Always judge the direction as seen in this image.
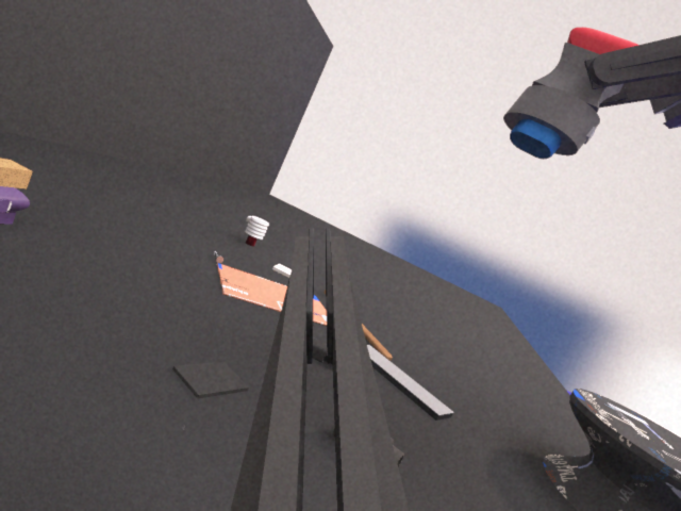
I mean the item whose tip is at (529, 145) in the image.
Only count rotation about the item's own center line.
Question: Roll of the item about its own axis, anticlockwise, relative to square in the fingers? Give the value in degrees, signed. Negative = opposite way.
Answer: 23.1
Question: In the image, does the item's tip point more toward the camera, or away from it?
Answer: toward
